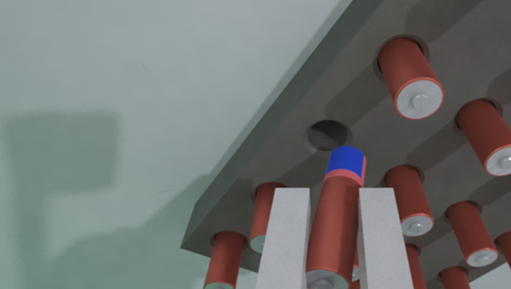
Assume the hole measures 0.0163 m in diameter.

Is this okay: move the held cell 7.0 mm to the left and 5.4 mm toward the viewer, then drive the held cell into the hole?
Not yet. Tilt the held cell's back end 11.9° to the right, pivoting on its tip. Then make that move, and slide it straight in.
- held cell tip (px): [347, 159]
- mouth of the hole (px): [328, 138]
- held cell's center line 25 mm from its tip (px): [338, 210]
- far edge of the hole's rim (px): [329, 153]
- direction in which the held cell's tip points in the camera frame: [0.16, -0.59, 0.79]
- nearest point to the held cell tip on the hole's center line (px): [328, 150]
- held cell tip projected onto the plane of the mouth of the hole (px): [346, 147]
